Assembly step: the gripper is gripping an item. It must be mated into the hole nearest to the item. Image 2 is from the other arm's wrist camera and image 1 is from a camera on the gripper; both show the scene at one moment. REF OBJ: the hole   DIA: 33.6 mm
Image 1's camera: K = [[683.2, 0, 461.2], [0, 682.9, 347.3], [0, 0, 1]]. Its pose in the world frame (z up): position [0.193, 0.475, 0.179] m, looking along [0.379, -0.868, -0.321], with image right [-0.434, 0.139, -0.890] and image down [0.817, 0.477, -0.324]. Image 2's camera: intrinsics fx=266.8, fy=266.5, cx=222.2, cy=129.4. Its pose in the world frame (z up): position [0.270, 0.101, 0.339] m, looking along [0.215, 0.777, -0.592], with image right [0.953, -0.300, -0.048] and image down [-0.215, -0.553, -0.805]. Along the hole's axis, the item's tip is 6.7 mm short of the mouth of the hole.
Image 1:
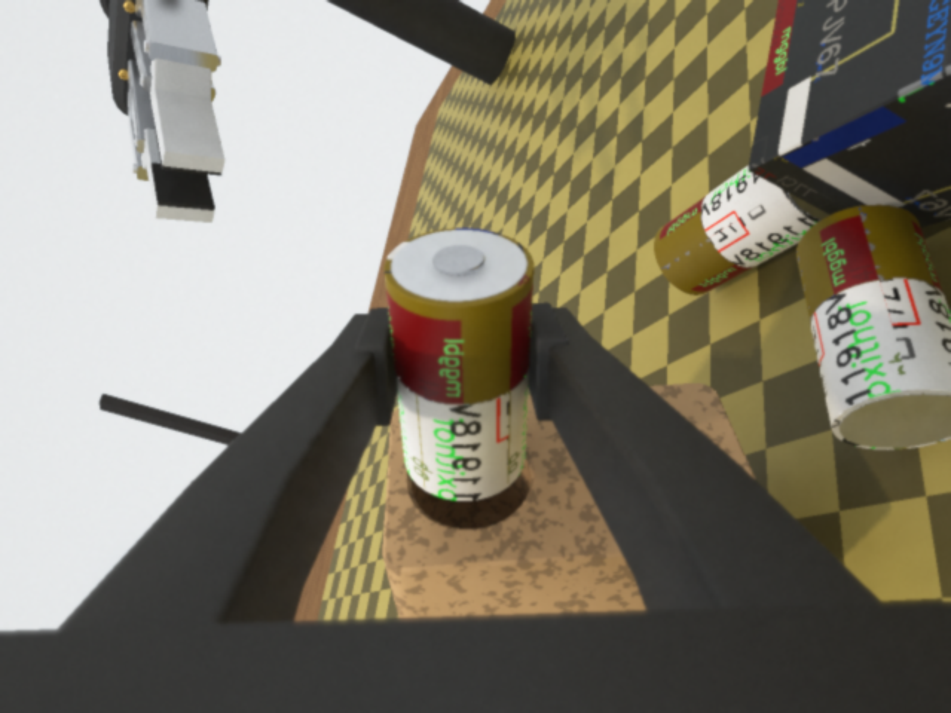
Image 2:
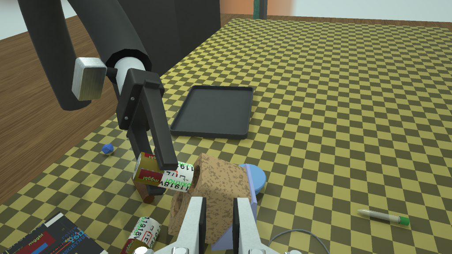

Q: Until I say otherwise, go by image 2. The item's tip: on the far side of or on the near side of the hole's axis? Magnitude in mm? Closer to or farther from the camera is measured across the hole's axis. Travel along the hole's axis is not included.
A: 2.2 mm to the near side
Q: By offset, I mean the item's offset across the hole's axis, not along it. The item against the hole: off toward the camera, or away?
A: toward the camera
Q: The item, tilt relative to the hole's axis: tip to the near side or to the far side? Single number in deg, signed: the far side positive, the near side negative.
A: 0.2
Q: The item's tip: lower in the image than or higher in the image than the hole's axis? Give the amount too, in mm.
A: 0.6 mm lower
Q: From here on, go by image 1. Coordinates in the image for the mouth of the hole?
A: [470, 475]
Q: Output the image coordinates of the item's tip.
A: [464, 454]
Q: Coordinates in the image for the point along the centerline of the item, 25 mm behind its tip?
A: [462, 385]
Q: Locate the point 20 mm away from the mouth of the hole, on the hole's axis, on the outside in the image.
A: [465, 426]
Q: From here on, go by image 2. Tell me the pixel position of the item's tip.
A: [188, 178]
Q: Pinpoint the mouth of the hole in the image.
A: [193, 179]
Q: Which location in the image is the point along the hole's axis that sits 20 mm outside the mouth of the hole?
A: [178, 174]
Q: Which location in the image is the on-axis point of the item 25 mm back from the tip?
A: [168, 173]
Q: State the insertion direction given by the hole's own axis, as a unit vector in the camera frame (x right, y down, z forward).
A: [0.88, 0.35, 0.33]
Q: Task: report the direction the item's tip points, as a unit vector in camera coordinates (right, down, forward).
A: [0.89, 0.28, 0.34]
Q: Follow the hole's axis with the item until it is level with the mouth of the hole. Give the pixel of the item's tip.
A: [193, 180]
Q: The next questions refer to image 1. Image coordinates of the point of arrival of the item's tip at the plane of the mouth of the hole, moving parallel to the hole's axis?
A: [466, 469]
